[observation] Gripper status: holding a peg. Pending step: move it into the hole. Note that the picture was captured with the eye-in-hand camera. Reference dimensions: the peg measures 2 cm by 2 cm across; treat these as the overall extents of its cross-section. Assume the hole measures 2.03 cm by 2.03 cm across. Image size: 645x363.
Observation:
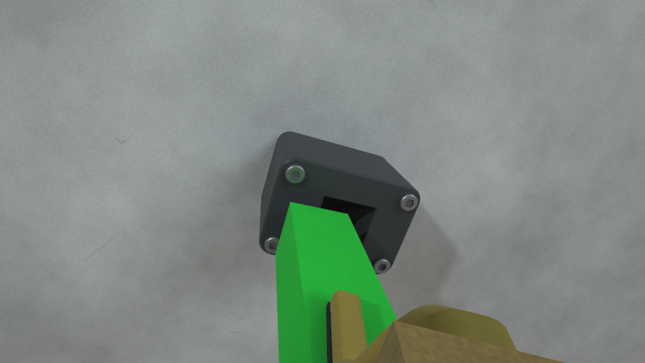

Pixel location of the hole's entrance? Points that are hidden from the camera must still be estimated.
(342, 227)
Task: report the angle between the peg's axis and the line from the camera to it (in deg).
30.4
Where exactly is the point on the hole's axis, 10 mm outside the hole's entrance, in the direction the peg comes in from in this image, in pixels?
(347, 241)
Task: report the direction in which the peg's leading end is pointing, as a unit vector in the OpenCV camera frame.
[-0.13, -0.36, 0.92]
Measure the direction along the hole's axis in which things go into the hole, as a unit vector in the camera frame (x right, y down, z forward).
[-0.13, -0.36, 0.92]
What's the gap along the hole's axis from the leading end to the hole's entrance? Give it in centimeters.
0.81 cm
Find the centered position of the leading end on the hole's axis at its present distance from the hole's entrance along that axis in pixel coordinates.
(346, 238)
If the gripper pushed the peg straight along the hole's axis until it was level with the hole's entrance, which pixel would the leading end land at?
(308, 221)
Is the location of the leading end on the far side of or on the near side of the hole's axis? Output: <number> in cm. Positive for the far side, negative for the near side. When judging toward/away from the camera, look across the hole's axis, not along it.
-0.64
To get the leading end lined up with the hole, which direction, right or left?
Right
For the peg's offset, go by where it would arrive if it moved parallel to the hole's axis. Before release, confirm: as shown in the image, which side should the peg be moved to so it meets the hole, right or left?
Right
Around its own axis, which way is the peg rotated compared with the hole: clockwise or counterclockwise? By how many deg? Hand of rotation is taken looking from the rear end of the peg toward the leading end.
1.1° counterclockwise
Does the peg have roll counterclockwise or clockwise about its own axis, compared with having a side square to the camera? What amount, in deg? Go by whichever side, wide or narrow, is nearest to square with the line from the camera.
27.2° clockwise
